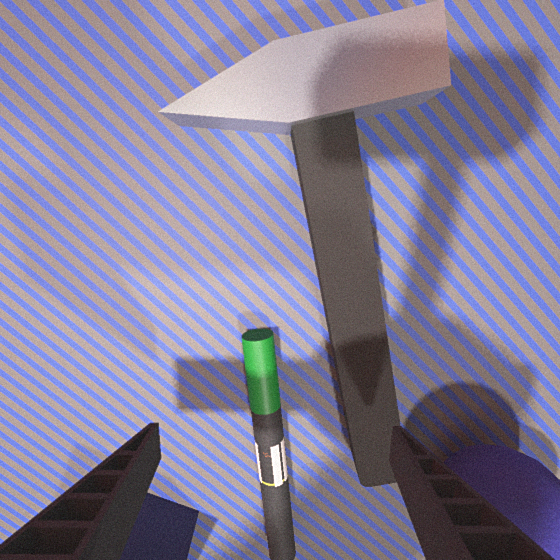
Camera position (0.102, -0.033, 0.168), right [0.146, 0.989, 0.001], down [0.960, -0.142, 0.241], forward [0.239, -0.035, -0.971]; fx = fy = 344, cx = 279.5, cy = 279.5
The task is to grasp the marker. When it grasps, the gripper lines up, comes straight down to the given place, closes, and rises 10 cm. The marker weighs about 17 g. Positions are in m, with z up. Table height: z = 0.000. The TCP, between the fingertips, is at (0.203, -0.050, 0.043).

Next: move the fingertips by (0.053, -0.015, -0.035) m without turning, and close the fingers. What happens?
It's held firmly, and lifts cleanly.

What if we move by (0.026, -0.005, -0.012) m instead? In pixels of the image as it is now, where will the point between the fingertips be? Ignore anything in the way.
(274, 471)

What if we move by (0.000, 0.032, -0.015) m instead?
(344, 410)
